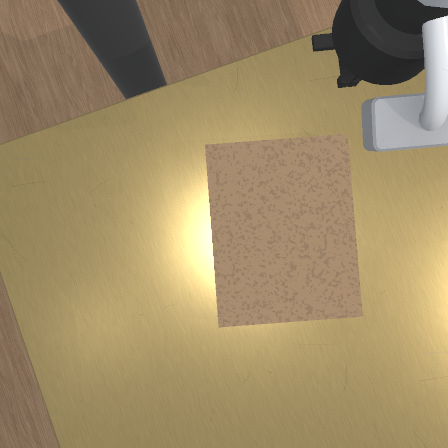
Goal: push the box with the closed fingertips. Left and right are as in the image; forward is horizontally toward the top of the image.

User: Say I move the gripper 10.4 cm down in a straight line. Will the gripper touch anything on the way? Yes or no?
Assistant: No
